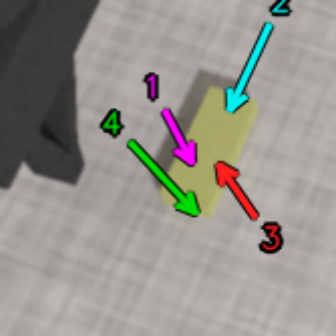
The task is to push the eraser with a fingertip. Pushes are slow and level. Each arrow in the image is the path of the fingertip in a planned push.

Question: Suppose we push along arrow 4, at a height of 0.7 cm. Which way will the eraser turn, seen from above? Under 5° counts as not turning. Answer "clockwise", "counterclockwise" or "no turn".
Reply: counterclockwise
